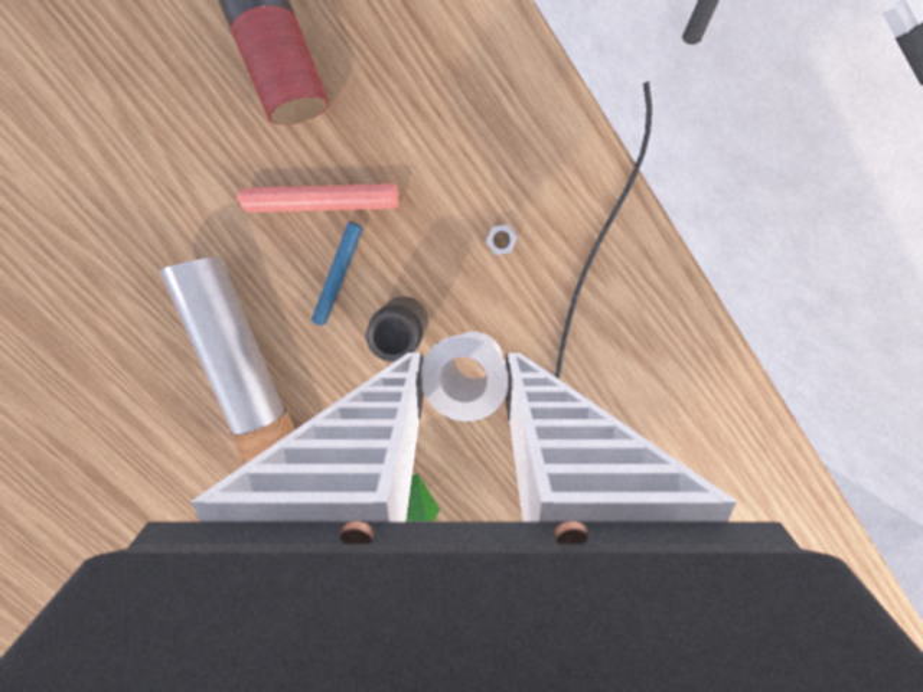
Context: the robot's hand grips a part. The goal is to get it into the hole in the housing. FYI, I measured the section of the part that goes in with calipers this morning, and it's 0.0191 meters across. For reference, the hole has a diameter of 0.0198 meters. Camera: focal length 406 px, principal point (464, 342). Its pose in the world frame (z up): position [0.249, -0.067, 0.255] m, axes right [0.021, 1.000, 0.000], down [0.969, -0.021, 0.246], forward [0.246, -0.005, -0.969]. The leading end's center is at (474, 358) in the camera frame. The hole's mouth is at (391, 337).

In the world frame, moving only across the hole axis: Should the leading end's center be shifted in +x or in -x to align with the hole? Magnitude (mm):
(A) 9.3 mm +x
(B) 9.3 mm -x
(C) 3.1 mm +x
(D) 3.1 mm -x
A
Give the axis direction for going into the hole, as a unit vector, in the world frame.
[0.00, 0.00, -1.00]
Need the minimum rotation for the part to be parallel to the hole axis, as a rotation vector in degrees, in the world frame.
[-10, 0, 0]
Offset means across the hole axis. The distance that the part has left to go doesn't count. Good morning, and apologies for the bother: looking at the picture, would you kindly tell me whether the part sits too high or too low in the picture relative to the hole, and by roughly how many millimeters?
Too high, by 10.1 mm
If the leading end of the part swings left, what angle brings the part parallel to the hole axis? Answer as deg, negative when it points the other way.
10
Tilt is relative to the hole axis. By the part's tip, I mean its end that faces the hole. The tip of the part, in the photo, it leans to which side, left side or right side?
right
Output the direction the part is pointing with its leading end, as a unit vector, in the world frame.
[0.01, 0.17, -0.99]
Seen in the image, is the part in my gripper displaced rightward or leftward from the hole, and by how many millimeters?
Rightward, 41.5 mm
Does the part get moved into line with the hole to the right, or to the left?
left
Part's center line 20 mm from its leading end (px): (464, 377)
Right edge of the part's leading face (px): (502, 360)
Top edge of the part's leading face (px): (474, 331)
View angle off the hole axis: 17°
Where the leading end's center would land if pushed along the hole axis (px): (470, 318)
